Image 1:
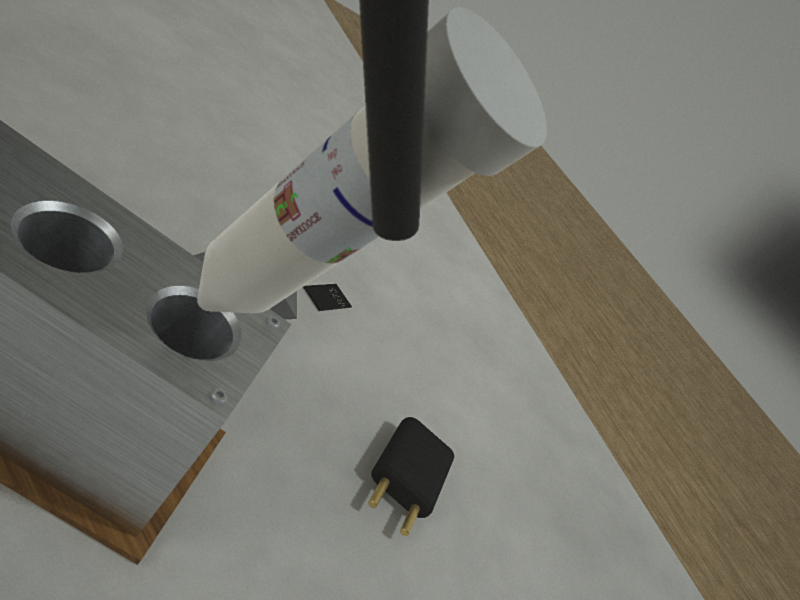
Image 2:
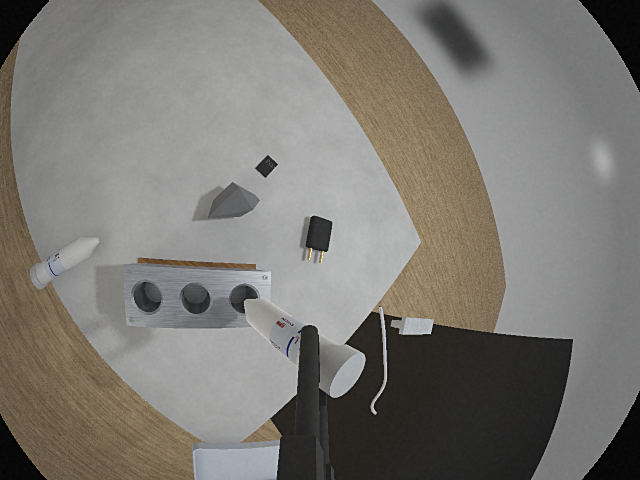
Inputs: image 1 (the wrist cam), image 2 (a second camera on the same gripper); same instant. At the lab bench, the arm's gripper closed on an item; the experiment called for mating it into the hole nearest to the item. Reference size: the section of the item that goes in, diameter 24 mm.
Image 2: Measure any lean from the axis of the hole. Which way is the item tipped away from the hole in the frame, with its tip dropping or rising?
rising
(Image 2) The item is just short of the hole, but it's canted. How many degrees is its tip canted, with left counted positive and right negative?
+13°
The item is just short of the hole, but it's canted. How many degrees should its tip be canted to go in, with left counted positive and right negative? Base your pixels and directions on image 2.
-13°
